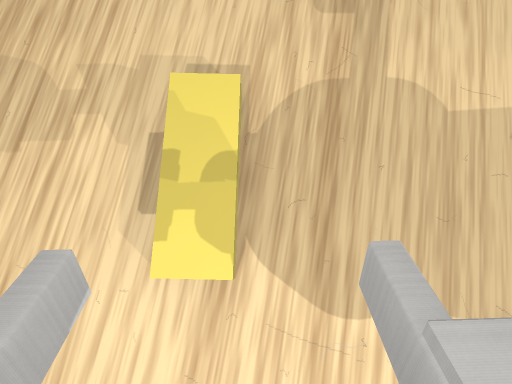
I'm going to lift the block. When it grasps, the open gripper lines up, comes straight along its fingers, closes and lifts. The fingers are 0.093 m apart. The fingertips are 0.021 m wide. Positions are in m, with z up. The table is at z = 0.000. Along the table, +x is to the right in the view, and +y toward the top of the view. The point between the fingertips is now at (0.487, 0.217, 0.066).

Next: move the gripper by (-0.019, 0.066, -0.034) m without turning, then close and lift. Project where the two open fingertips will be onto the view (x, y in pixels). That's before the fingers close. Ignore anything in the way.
(101, 130) and (288, 126)

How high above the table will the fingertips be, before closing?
0.032 m

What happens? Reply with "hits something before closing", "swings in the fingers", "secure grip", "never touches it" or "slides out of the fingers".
never touches it

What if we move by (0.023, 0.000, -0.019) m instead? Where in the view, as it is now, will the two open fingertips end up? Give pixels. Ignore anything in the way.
(170, 268) and (402, 261)

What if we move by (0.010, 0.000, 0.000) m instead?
(114, 269) and (390, 261)

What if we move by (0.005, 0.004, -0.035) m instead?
(139, 258) and (343, 253)
